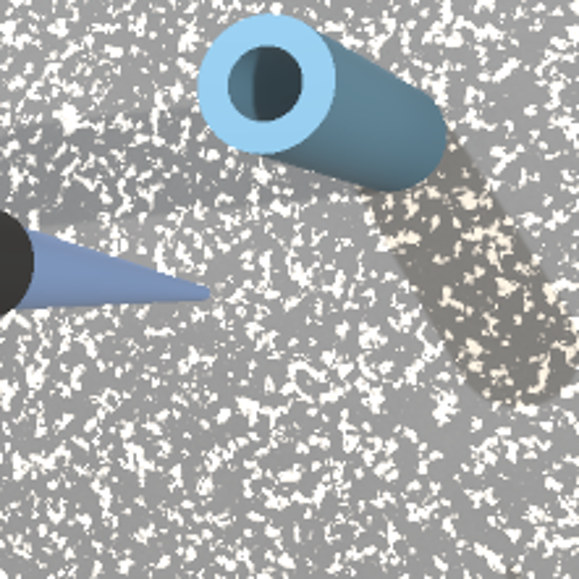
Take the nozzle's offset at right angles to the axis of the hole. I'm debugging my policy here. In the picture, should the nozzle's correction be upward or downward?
Upward
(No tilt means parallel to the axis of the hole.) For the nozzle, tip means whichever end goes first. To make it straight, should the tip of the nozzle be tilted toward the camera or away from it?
The tip should be tilted 4° away from the camera.
